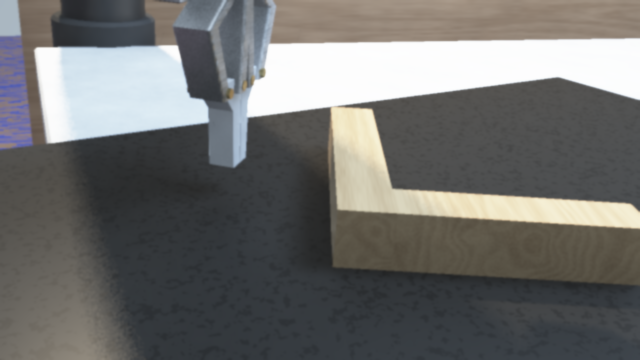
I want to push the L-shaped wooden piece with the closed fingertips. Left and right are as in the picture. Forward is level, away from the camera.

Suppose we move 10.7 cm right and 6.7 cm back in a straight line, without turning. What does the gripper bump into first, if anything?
The L-shaped wooden piece
